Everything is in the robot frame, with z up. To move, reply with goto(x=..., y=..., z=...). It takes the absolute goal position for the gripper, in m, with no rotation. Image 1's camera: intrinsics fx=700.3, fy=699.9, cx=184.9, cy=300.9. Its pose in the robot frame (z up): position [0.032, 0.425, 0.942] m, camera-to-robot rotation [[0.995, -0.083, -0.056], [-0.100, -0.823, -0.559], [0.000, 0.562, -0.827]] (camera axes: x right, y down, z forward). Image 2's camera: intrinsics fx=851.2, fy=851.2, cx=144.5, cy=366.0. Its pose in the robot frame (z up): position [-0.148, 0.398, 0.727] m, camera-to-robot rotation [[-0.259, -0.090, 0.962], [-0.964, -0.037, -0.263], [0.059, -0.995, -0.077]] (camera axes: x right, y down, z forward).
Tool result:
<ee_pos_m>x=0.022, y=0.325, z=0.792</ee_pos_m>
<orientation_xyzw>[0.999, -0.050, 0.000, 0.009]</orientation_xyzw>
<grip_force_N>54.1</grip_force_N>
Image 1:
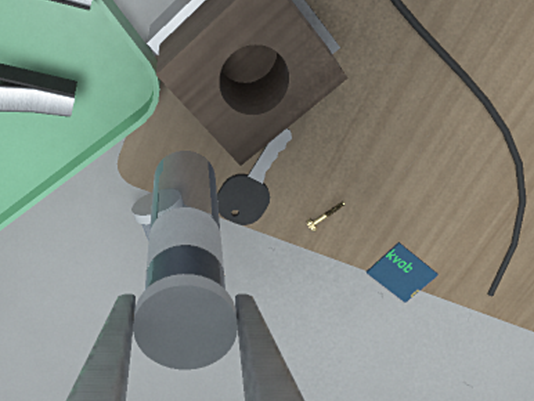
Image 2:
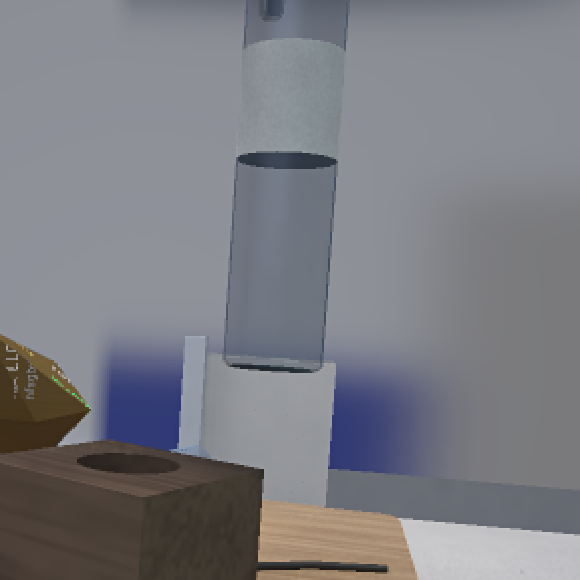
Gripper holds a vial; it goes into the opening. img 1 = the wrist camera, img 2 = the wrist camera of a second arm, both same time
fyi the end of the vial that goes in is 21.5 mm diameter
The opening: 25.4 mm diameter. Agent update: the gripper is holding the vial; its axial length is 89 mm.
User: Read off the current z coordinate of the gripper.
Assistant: 0.792 m
